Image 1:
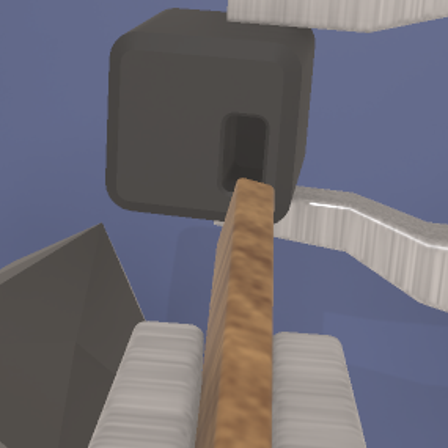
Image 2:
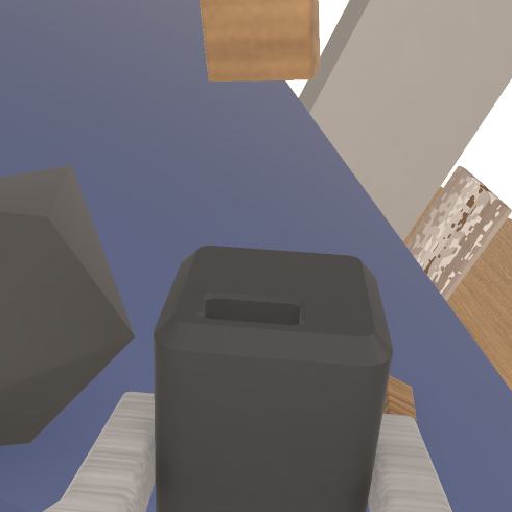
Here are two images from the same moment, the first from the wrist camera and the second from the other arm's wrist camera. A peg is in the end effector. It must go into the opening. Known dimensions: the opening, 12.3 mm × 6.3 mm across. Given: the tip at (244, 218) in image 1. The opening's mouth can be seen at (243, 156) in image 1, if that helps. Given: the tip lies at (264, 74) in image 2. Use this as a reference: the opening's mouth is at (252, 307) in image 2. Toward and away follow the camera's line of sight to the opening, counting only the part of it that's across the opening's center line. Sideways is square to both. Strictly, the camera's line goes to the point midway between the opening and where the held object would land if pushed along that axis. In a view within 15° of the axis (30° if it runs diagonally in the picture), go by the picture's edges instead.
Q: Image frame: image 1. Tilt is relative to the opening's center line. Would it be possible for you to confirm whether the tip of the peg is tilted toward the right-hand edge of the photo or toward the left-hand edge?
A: It is tilted toward the left-hand edge.
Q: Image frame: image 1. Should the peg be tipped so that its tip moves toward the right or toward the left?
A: Its tip should move toward the right.
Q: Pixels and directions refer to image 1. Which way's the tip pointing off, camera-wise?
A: Toward the camera.
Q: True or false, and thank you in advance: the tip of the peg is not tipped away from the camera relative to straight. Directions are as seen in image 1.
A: True
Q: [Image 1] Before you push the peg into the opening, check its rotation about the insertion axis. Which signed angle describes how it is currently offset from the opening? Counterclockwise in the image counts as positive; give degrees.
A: -13°
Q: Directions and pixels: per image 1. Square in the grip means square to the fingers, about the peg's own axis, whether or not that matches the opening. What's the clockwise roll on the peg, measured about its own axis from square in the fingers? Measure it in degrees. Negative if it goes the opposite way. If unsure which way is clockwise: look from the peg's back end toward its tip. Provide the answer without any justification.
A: 13
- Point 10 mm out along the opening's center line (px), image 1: (233, 174)
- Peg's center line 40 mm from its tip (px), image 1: (231, 416)
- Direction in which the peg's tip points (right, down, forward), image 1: [0.10, -0.40, 0.91]
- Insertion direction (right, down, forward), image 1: [0.21, -0.27, 0.94]
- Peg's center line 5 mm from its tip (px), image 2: (260, 21)
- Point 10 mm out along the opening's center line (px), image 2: (256, 233)
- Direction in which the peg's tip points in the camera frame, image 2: [0.10, 0.84, 0.53]
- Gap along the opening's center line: 28.6 mm
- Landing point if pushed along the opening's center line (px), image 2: (249, 323)
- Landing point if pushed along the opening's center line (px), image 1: (269, 159)
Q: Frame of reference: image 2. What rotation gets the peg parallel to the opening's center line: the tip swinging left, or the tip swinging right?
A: Left
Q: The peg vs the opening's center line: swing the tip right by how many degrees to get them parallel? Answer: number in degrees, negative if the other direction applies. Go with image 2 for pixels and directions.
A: -8
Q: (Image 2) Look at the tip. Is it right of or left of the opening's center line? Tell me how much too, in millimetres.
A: Left, 0.2 mm
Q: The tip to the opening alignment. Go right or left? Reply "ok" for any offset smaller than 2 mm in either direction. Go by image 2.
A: ok
